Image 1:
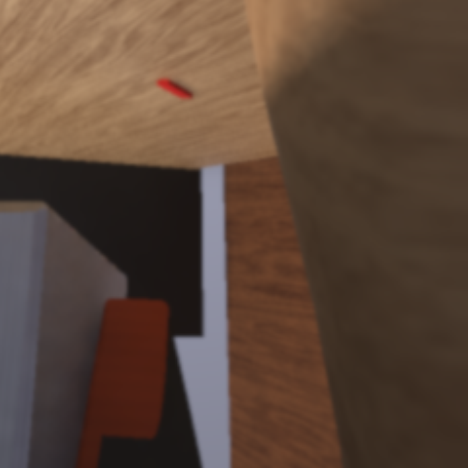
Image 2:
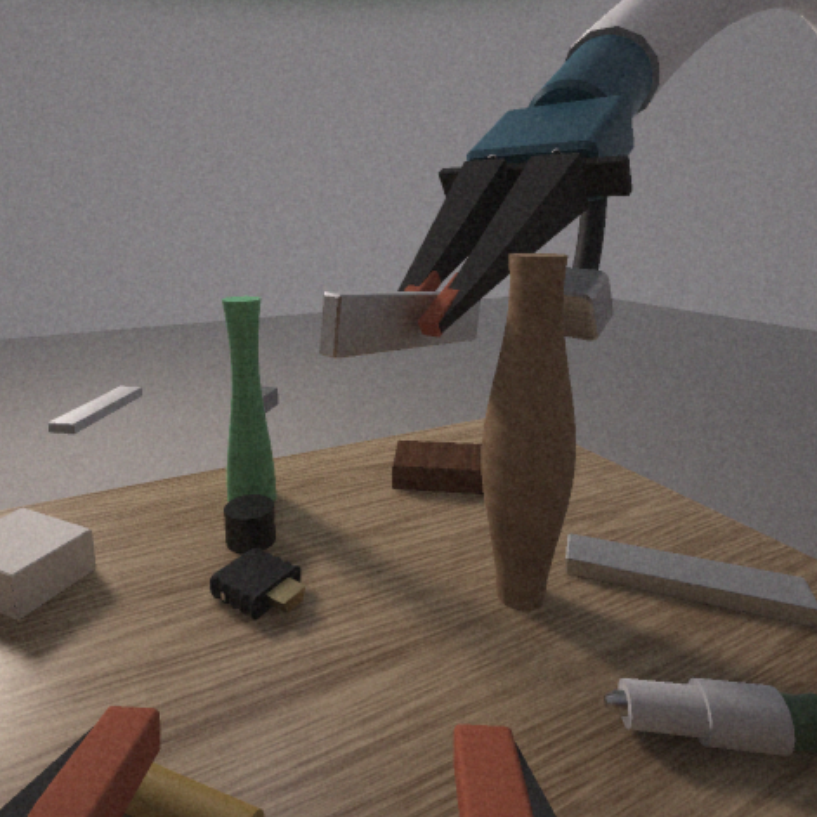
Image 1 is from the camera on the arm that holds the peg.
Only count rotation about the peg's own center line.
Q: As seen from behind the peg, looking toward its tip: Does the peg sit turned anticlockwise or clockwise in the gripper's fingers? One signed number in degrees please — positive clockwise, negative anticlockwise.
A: -2
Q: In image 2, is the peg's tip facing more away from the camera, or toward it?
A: Toward
